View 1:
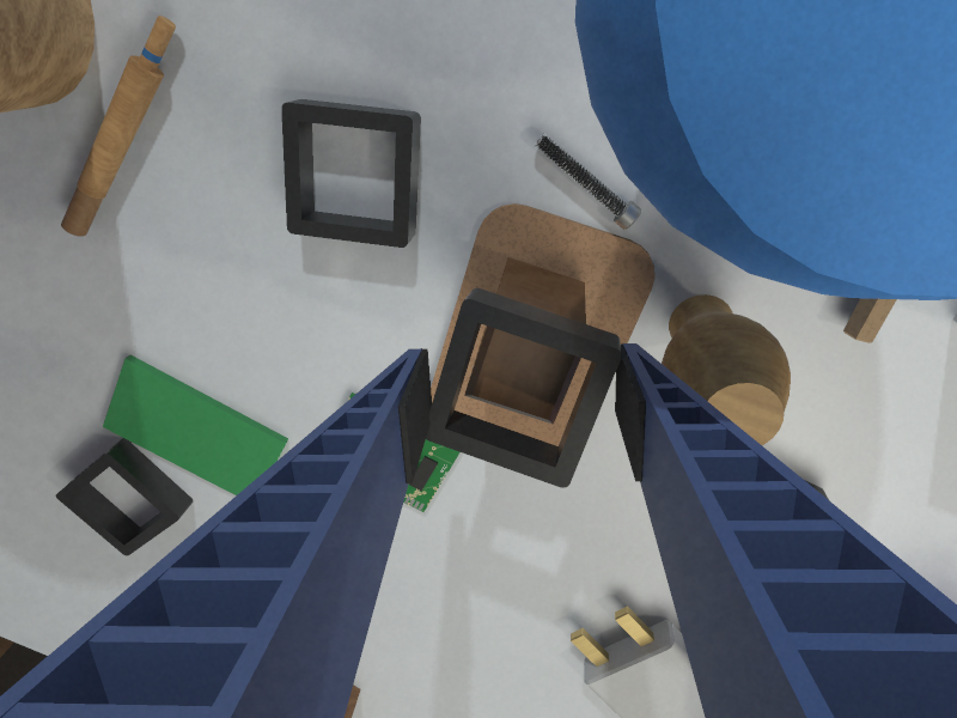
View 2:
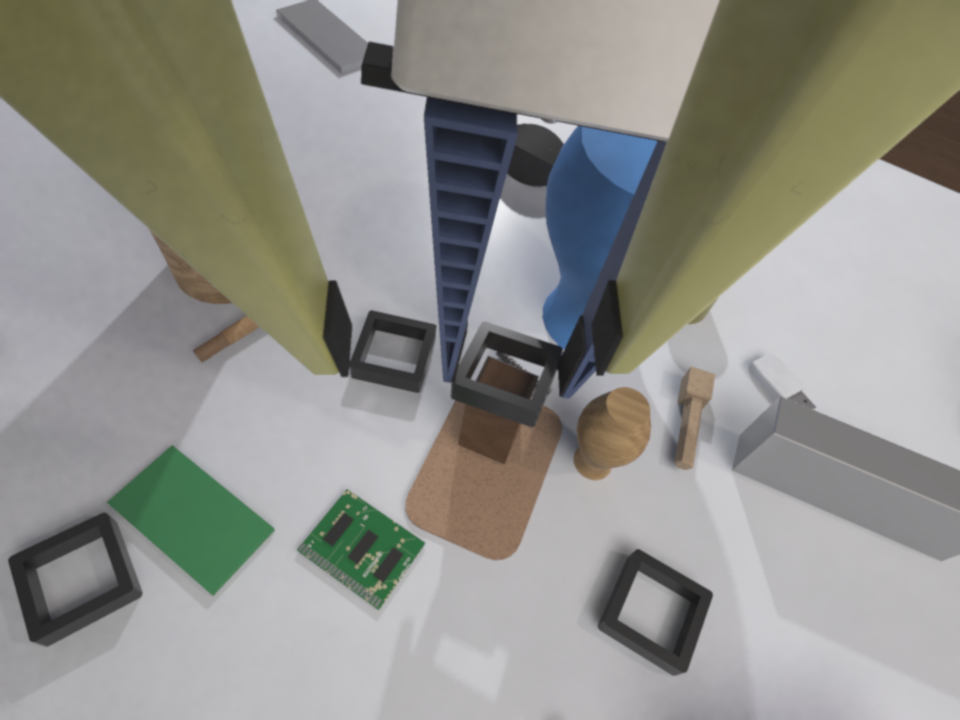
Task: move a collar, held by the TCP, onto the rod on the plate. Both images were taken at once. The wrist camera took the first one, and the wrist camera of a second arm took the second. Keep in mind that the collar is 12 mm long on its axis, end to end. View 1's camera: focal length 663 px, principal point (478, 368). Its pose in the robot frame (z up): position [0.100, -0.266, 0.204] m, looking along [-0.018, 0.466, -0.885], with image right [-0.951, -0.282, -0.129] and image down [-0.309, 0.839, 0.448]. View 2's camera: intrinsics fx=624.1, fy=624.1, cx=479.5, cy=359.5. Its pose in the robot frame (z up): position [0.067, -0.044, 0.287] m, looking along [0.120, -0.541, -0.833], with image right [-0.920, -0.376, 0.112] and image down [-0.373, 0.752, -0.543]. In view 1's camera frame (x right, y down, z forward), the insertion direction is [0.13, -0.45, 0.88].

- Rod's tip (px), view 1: (523, 374)
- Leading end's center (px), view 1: (522, 380)
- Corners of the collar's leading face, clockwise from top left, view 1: (472, 285), (622, 336), (569, 467), (432, 419)
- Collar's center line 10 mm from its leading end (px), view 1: (518, 394)
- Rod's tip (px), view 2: (504, 384)
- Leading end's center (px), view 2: (505, 380)
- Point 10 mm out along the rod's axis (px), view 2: (507, 372)
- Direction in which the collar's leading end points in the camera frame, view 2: [-0.08, 0.64, 0.76]
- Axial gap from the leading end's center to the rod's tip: 3.3 mm
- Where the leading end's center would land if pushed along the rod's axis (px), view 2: (504, 384)
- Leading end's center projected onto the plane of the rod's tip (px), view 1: (523, 373)
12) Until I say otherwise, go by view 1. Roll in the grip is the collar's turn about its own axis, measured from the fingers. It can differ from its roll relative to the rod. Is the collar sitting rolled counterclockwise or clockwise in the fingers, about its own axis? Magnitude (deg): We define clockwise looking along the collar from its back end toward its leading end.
19° clockwise
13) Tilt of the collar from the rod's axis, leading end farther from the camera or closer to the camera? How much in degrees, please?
7° farther
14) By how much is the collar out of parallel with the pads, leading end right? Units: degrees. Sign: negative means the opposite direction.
6
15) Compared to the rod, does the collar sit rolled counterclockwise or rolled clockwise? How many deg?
1° counterclockwise
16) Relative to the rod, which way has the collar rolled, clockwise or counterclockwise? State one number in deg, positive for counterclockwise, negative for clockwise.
1
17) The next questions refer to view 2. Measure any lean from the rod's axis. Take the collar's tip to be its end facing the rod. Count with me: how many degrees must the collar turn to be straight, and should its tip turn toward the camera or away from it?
6 degrees, away from the camera.
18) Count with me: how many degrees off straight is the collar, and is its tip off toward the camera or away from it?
6 degrees, toward the camera.
